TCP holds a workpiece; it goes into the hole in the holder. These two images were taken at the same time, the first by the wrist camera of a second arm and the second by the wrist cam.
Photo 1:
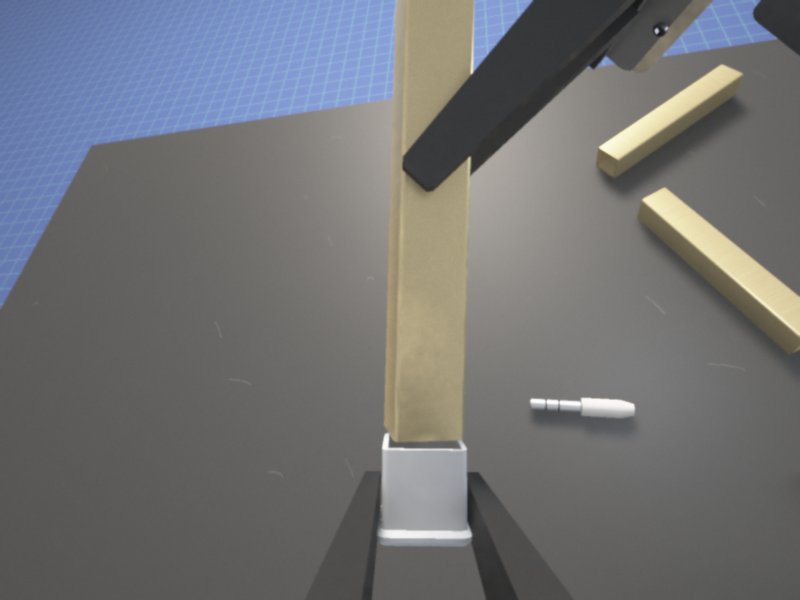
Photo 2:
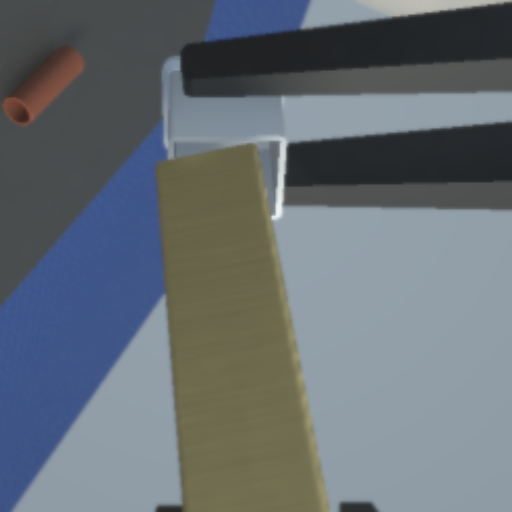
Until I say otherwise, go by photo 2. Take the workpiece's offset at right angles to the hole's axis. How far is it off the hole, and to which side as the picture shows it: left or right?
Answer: 2.5 mm to the left
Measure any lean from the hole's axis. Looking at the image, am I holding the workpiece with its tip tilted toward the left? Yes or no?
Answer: Yes
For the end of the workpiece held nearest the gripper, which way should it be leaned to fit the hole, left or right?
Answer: left
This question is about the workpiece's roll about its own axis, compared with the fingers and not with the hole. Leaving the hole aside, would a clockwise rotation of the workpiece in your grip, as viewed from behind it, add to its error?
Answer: No
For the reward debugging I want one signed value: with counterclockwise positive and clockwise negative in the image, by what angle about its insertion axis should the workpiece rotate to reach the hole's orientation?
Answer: -11°
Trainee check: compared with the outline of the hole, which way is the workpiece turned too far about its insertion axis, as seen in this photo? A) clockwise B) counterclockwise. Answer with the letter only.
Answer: B
